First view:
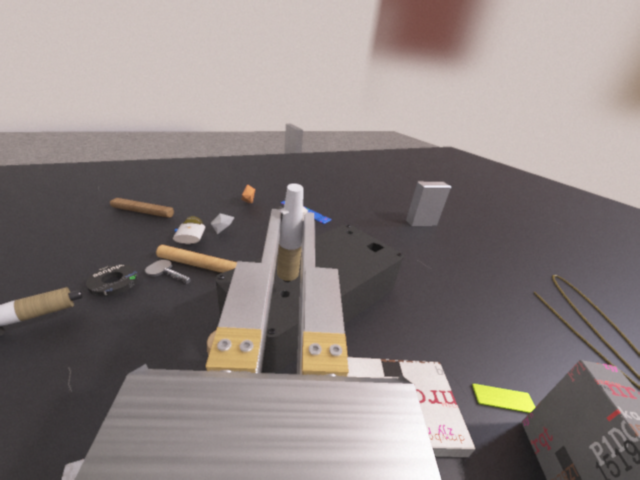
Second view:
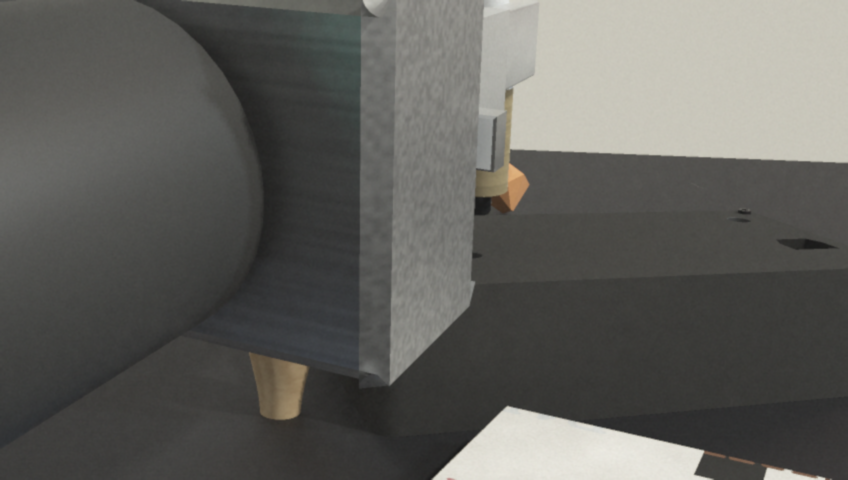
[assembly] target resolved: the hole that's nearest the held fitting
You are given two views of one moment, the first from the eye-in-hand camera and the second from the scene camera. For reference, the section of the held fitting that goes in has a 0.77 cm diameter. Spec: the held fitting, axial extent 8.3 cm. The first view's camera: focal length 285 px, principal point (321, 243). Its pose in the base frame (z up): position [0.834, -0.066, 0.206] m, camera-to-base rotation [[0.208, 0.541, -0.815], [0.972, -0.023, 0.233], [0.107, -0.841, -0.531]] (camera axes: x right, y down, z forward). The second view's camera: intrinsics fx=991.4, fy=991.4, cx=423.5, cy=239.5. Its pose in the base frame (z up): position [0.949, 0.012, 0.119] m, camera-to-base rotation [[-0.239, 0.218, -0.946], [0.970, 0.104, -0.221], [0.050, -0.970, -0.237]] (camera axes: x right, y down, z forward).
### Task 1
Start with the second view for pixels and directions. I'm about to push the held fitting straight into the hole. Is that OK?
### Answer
Not yet. Swing the held fitting's tail end 6 degrees away from the camera, pivoting on its leading end. Move the held fitting 2.1 mm left and 2.2 mm toward the camera. Then push it straight in.
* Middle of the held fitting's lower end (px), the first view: (287, 279)
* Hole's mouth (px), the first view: (284, 293)
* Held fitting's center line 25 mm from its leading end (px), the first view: (289, 256)
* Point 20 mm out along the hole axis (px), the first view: (285, 274)
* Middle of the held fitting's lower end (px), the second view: (478, 212)
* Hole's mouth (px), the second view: (468, 254)
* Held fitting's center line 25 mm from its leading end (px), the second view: (482, 132)
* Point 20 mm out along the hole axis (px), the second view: (472, 190)
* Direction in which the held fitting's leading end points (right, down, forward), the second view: [-0.03, 0.94, 0.34]
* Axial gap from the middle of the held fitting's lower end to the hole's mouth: 13.0 mm
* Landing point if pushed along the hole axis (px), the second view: (475, 253)
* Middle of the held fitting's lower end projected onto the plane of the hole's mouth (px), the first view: (286, 291)
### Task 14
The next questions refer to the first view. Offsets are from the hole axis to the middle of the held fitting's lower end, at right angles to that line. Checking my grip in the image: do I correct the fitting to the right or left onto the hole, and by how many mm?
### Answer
Left, 1.3 mm
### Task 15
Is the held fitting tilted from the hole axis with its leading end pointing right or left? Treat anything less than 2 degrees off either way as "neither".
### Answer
neither
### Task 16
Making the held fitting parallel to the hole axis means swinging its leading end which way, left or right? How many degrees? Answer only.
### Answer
1 degree right
